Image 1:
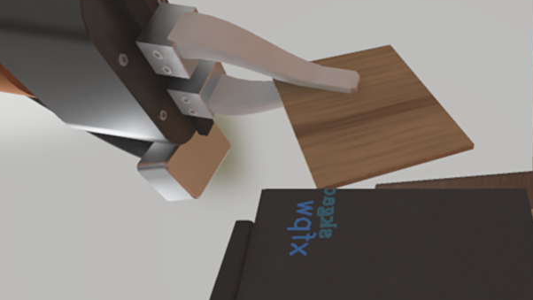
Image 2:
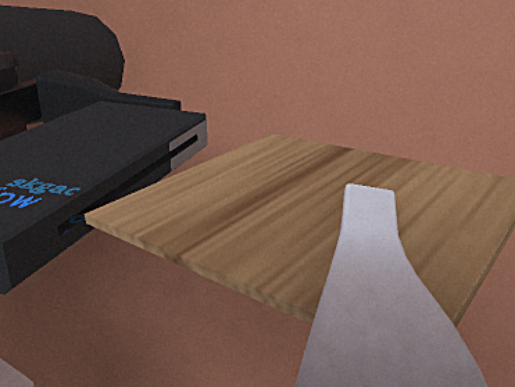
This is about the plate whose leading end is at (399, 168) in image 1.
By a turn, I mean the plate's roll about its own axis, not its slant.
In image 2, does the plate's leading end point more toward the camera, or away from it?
Away

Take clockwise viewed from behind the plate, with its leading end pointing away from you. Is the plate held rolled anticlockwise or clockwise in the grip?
Anticlockwise
